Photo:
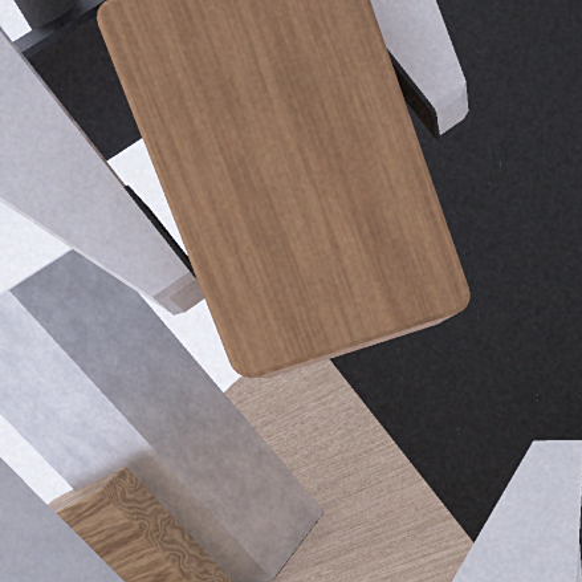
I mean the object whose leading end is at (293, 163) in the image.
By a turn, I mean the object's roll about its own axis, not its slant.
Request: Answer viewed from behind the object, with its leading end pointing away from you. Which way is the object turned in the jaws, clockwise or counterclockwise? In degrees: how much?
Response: counterclockwise, 18°
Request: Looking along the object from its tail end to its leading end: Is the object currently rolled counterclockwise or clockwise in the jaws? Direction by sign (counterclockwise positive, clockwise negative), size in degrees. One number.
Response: 18
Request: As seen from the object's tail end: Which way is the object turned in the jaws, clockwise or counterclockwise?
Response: counterclockwise
